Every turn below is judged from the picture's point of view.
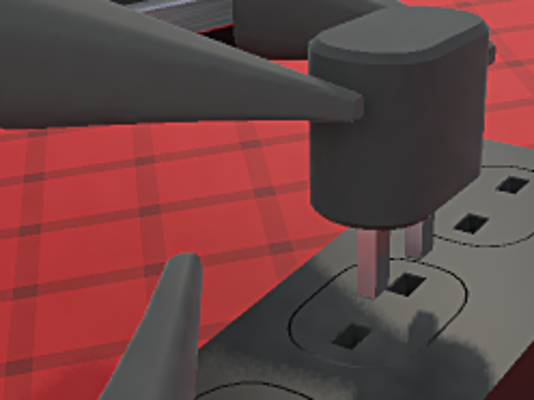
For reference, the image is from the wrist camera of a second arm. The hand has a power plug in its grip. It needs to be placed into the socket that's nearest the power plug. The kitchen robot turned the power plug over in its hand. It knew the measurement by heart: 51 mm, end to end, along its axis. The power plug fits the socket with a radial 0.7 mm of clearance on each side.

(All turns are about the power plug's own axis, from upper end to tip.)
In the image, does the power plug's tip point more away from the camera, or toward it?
Away
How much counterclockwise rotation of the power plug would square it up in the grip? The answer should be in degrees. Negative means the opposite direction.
-7
